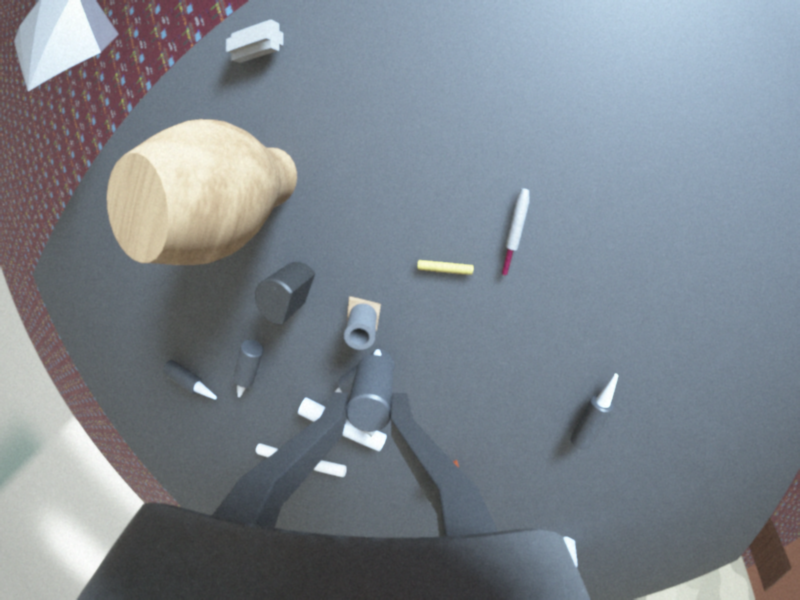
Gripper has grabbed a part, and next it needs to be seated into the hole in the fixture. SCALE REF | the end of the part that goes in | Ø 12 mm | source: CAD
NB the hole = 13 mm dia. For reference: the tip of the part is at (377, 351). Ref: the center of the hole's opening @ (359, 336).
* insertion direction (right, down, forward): [-0.01, -0.44, 0.90]
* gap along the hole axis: 9 mm
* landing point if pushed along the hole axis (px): (378, 343)
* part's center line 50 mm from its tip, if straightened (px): (373, 407)
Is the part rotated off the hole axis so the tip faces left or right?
right
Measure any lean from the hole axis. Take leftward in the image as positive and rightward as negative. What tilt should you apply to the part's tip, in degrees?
2°
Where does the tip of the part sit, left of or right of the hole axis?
right
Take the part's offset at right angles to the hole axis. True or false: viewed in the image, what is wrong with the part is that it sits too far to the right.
True
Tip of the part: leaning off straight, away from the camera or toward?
Away
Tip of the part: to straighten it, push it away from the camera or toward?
Toward
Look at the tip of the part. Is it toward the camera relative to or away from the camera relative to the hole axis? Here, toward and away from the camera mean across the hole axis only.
away
